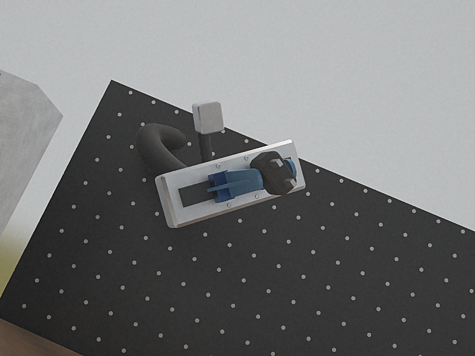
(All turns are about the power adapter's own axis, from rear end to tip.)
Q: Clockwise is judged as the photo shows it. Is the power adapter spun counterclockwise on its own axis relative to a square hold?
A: Yes

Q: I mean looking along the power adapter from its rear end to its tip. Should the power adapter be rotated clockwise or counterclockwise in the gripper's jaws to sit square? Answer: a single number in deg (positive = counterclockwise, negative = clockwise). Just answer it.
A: 22

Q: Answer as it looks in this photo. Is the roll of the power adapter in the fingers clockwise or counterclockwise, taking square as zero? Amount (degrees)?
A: Counterclockwise, 22°

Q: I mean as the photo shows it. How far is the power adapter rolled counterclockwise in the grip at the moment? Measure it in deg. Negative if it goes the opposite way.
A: 22
